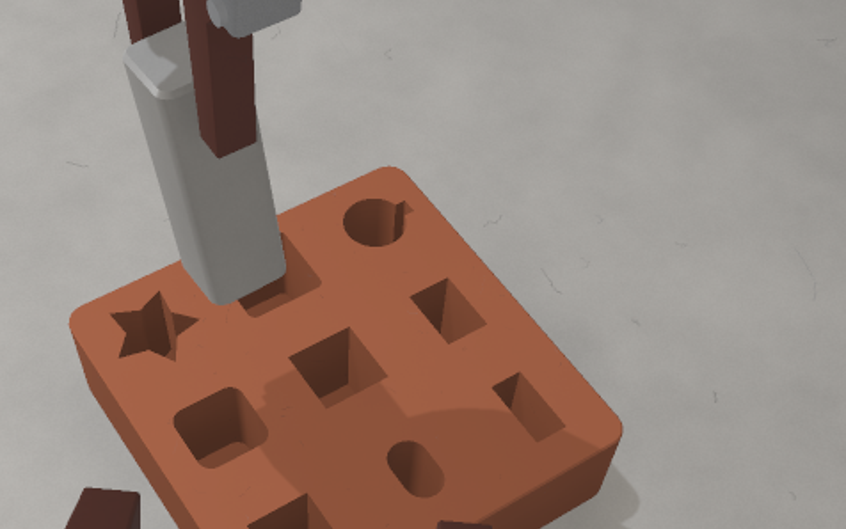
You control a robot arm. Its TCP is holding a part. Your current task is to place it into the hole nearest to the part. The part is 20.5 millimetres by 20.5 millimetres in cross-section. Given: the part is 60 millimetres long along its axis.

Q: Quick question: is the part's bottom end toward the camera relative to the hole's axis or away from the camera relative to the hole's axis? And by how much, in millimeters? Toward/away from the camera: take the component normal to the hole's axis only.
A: Away, 9.4 mm
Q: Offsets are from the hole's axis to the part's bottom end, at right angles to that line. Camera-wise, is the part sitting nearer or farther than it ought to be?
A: farther
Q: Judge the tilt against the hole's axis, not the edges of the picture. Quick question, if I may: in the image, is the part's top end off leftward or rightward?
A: It is off 5° leftward.
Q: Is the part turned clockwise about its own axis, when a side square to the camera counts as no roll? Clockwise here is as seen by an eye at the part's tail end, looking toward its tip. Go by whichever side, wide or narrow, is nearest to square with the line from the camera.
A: No
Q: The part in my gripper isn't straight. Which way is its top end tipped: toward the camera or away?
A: Away from the camera.
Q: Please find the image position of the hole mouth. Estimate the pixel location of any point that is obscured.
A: (220, 427)
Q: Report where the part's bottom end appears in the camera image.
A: (234, 268)
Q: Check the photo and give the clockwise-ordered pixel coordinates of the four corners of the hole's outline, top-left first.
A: (167, 416), (235, 382), (274, 437), (205, 473)
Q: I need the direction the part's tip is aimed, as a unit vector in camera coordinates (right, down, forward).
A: [0.07, 0.54, 0.84]
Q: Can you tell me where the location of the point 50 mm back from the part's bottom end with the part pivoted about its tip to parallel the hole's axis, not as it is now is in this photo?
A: (217, 109)
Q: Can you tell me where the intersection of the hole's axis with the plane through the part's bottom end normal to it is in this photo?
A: (201, 303)
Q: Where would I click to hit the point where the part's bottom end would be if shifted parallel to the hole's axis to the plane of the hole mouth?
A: (248, 395)
